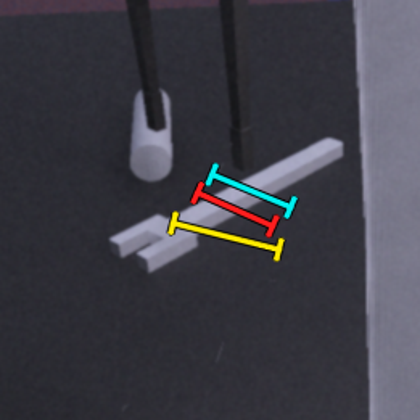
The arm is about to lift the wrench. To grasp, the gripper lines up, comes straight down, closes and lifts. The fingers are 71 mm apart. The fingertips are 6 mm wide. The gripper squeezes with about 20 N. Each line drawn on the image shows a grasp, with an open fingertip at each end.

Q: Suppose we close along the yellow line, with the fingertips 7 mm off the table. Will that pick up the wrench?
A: No
